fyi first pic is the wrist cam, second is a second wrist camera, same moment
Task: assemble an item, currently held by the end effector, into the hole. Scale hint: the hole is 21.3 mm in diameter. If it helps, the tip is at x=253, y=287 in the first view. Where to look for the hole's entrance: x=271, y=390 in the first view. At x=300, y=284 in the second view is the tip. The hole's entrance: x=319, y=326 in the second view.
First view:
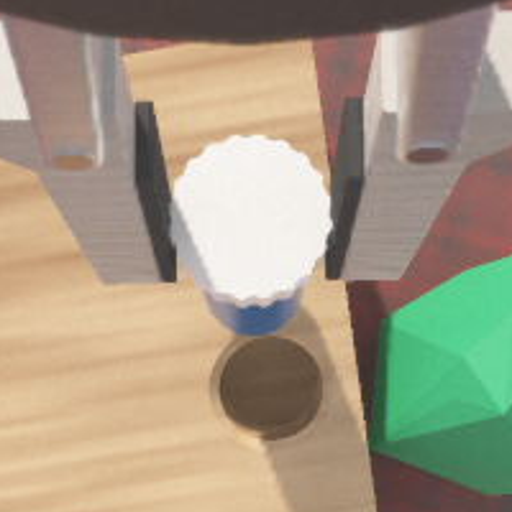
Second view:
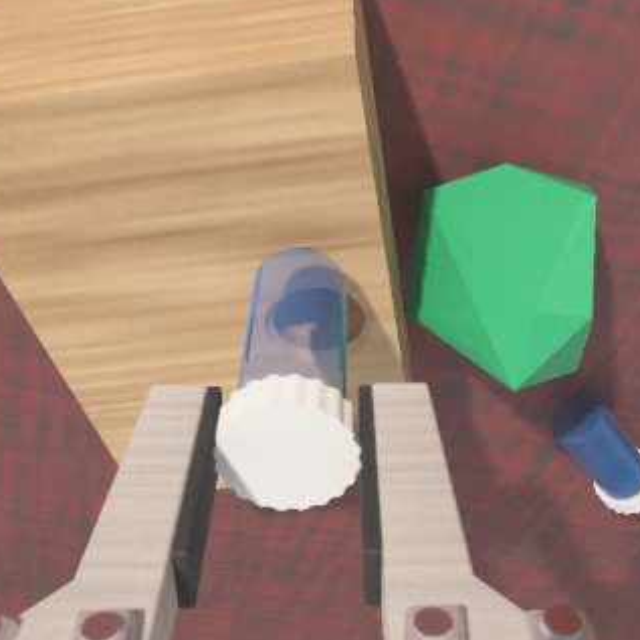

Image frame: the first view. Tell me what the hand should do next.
Swing the item's back end 12° down in the image, pivoting on its tip. Shift the item 0.004 m right and 0.021 m down in the image. Then guide it straight in.
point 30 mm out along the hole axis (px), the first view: x=274, y=408
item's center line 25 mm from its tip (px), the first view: x=252, y=258
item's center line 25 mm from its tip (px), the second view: x=294, y=357
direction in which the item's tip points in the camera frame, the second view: [-0.01, -0.61, 0.79]
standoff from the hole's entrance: 0.007 m
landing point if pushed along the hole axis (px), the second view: x=301, y=261
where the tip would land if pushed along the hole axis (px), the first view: x=253, y=286

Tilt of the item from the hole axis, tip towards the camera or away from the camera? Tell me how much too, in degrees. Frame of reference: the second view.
12° away

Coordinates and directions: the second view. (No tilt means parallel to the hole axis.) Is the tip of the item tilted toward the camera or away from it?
away
